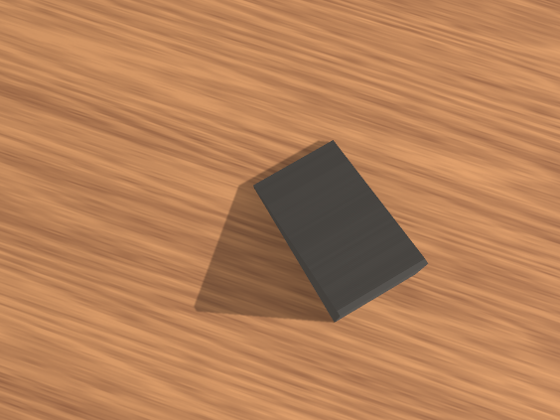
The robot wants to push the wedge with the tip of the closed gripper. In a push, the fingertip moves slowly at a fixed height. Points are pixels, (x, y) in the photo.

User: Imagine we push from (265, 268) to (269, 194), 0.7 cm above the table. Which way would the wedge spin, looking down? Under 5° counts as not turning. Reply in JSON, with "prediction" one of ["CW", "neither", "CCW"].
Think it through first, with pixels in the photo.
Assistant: In the photo, it goes mostly up.
The center of mass is at (346, 243).
The push's line passes left of the center of mass.
Pushing up, left of the center of mass, turns it clockwise.
Answer: {"prediction": "CW"}
